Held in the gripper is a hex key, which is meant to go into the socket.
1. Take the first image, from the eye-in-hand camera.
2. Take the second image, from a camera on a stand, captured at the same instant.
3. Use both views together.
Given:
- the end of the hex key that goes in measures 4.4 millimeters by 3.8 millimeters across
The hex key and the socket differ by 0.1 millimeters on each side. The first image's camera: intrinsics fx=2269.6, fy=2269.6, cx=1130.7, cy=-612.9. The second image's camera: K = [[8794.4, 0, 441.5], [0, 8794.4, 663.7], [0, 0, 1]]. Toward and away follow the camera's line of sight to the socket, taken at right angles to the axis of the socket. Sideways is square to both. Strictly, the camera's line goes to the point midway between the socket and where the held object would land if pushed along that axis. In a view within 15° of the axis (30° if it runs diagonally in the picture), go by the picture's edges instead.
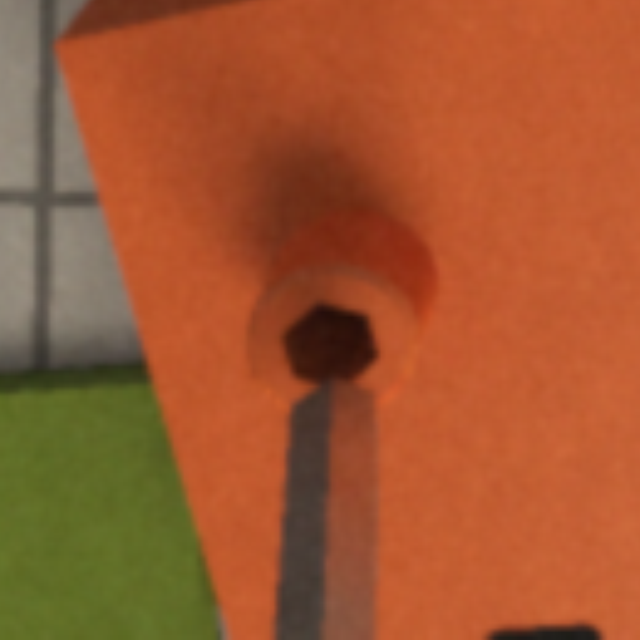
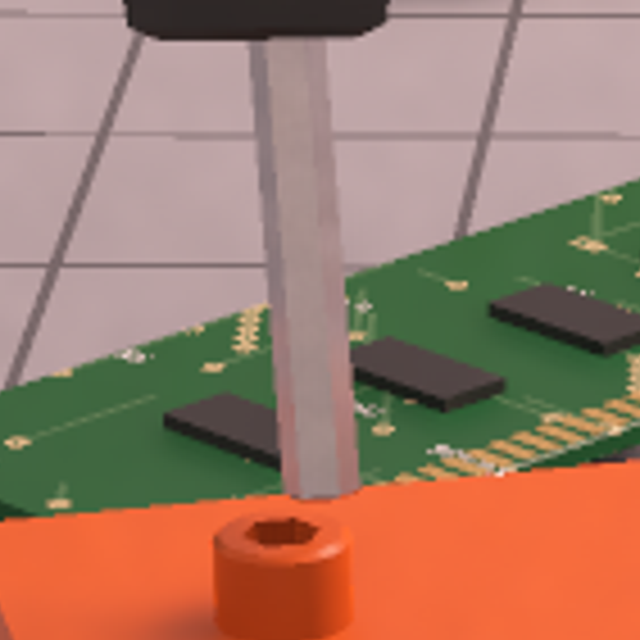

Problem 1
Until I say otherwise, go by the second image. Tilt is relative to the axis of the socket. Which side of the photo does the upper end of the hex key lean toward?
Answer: The left.
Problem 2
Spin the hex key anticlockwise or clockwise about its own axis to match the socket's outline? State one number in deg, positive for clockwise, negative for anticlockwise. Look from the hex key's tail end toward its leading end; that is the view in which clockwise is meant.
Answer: -12
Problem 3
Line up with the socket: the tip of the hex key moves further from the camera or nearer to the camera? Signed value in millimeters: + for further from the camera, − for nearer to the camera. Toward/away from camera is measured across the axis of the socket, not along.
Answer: 0
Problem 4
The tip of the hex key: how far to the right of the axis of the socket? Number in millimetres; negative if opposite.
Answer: 2
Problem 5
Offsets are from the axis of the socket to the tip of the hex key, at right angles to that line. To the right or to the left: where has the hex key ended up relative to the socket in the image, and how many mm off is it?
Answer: To the right, 2 mm
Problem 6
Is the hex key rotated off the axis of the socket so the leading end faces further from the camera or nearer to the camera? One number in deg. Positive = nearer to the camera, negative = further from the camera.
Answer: 11
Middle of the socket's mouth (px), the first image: (330, 346)
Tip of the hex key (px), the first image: (334, 418)
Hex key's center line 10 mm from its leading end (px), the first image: (329, 544)
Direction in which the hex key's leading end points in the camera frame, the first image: [-0.31, -0.10, 0.94]
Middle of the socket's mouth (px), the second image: (281, 532)
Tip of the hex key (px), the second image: (322, 495)
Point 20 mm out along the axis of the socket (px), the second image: (270, 201)
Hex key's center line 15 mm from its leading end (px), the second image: (302, 236)
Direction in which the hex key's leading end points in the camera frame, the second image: [0.07, 0.98, 0.20]
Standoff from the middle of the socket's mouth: 2 mm
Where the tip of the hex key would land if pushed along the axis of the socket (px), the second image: (323, 528)
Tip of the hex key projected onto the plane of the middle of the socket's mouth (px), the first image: (343, 392)
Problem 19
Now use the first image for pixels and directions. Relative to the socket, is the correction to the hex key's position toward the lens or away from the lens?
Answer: Toward the lens
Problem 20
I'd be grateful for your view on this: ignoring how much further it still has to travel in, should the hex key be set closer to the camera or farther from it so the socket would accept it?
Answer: closer
